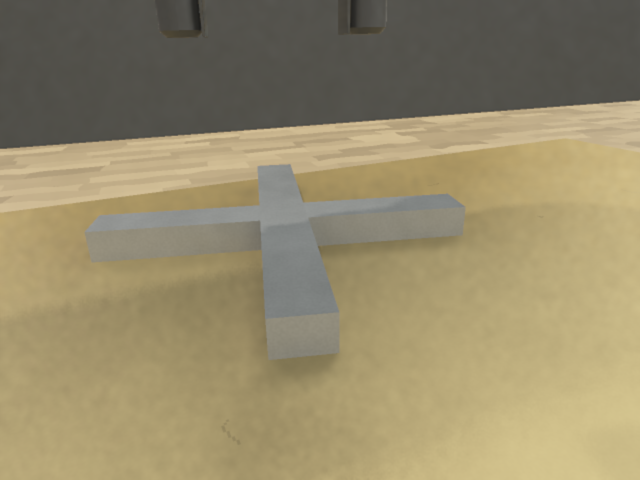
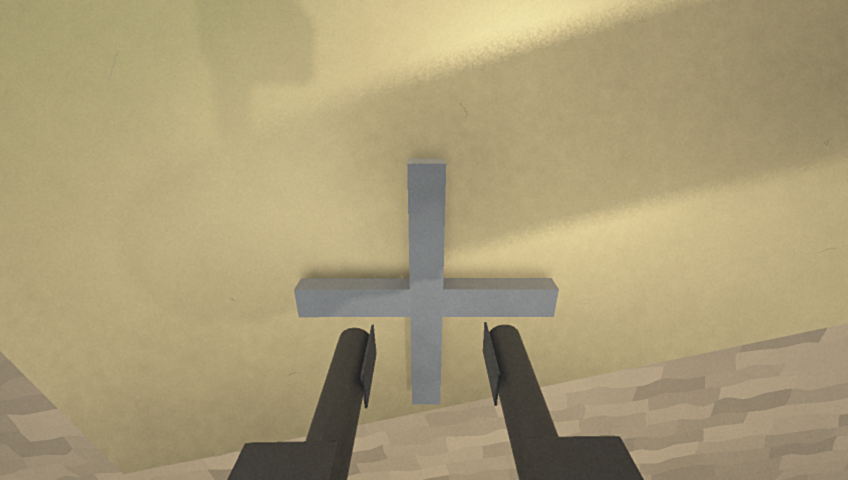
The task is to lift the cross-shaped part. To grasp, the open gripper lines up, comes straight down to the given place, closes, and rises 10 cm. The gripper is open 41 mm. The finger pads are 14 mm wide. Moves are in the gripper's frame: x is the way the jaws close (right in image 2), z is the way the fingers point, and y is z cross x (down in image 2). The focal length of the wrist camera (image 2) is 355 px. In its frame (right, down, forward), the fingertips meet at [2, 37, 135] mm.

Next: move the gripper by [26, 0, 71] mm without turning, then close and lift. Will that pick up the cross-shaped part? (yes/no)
no

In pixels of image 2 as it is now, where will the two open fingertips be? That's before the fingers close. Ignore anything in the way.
[436, 253] and [509, 252]

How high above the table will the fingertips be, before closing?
8 mm

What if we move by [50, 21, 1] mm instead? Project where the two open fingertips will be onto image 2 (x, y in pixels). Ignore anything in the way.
[502, 375] and [603, 373]

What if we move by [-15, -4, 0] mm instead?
[333, 332] and [442, 330]

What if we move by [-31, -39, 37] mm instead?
[307, 211] and [402, 209]

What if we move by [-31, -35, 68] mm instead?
[326, 197] and [405, 196]

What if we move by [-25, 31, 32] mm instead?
[337, 347] and [419, 345]

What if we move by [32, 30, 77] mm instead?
[446, 292] and [514, 291]

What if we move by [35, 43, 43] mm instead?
[456, 348] and [533, 347]
